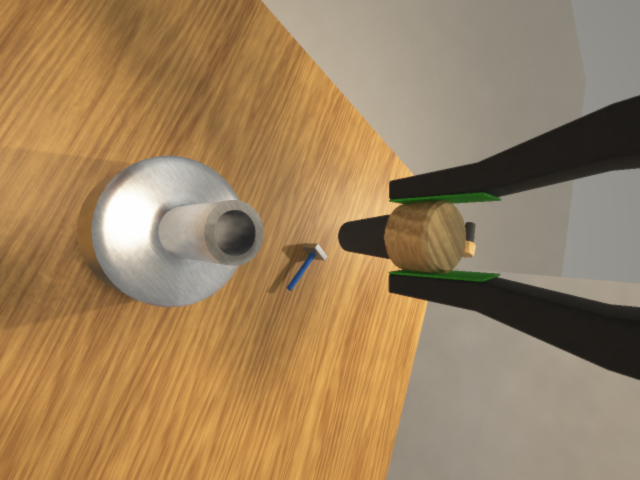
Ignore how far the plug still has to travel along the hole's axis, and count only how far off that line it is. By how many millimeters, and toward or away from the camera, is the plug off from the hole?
37.8 mm away from the camera.
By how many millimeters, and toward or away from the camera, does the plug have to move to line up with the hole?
37.8 mm toward the camera.
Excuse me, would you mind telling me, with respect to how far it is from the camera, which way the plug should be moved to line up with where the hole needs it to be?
Nearer the camera
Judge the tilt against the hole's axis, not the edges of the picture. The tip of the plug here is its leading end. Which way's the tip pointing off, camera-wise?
Away from the camera.
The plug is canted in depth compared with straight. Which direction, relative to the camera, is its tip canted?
Away from the camera
